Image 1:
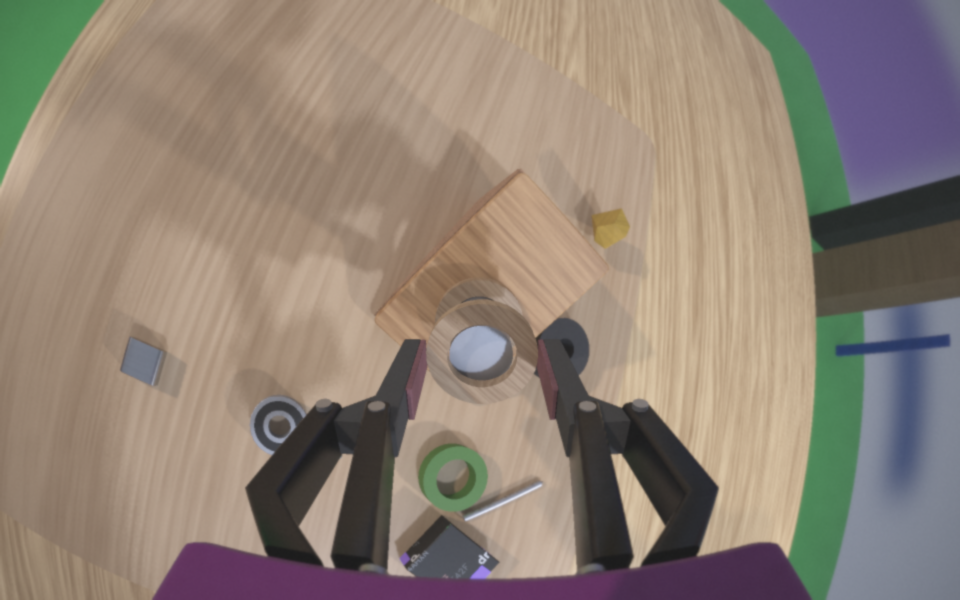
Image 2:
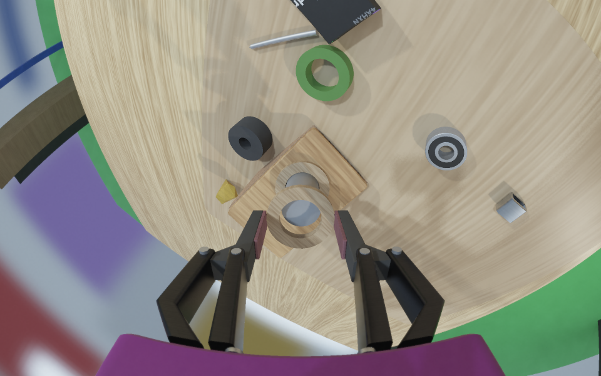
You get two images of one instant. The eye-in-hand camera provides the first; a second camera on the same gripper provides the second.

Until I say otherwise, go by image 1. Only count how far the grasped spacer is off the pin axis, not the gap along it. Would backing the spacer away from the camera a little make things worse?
No
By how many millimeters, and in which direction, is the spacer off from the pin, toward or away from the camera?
3.4 mm toward the camera
